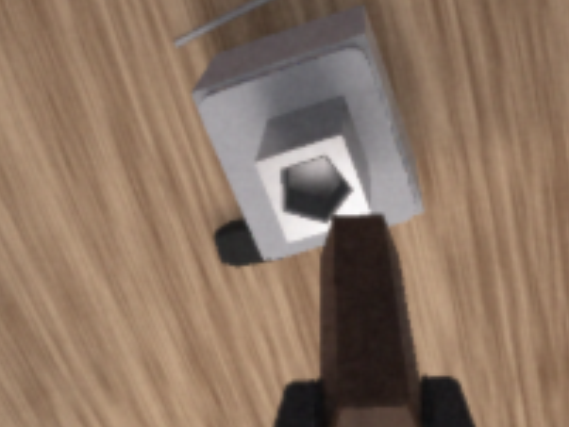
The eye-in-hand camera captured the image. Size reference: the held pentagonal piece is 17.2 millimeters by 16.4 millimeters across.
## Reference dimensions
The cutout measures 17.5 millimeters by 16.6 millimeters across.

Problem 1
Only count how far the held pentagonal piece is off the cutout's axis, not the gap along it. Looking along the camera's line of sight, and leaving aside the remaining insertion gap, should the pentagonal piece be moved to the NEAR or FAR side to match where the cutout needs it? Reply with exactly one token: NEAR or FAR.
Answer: FAR

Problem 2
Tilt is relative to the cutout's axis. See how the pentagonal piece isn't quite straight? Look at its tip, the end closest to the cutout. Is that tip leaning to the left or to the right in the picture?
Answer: Left

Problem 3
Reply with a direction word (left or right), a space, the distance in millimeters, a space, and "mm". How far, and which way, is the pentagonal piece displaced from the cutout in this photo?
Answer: right 11 mm

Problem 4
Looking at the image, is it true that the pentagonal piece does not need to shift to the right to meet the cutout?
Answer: Yes

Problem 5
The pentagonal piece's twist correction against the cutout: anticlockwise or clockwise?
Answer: The twist correction is anticlockwise.

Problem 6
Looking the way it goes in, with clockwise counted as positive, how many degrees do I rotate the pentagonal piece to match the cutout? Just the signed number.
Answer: -17

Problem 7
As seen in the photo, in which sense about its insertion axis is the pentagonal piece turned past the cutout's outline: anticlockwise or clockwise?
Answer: clockwise
